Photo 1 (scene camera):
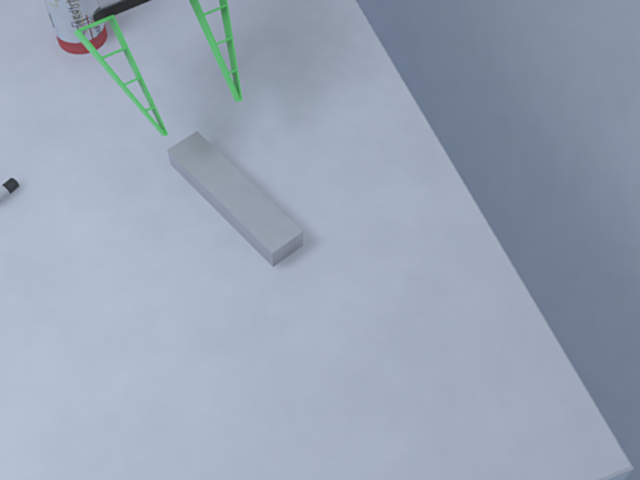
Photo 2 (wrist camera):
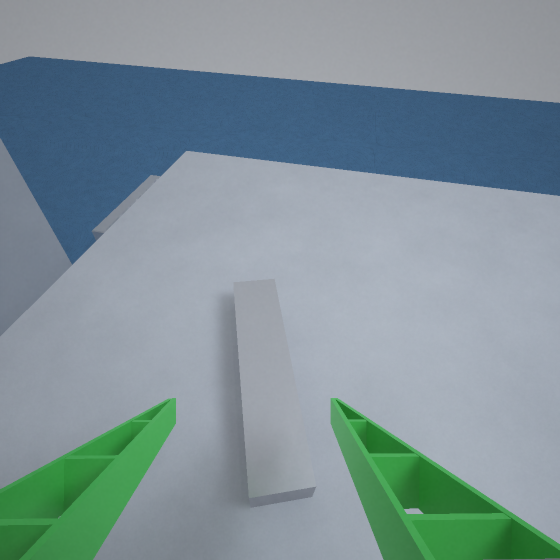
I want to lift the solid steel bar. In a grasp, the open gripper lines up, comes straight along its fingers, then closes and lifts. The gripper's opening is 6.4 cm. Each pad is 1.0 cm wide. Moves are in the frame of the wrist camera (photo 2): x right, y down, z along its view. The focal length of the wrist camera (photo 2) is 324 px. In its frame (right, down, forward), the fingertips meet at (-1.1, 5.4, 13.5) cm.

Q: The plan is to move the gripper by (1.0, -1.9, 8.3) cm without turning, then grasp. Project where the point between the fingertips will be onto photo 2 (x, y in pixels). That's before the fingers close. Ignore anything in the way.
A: (278, 331)

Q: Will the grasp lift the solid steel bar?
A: Yes.
